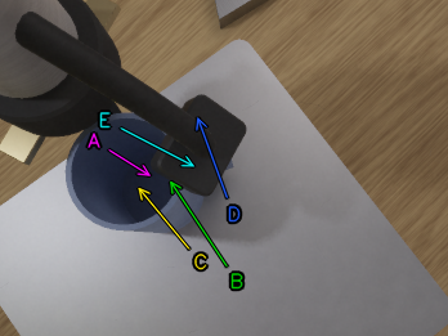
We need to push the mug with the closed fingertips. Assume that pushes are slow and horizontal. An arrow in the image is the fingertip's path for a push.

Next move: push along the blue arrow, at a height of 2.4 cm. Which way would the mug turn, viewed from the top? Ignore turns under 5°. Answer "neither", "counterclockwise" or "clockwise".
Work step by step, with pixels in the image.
The push goes from (227, 197) to (198, 118).
In the image, it goes mostly up.
The center of mass is at (157, 180). Projected to the push's height, it's at (162, 184).
The push's line passes right of the center of mass.
Pushing up, right of the center of mass, turns it counterclockwise.
Answer: counterclockwise
